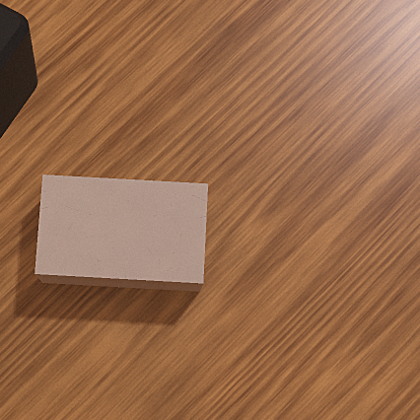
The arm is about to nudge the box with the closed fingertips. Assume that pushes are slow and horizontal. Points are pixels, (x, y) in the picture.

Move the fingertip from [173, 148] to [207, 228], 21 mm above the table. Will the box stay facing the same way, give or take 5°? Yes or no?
No
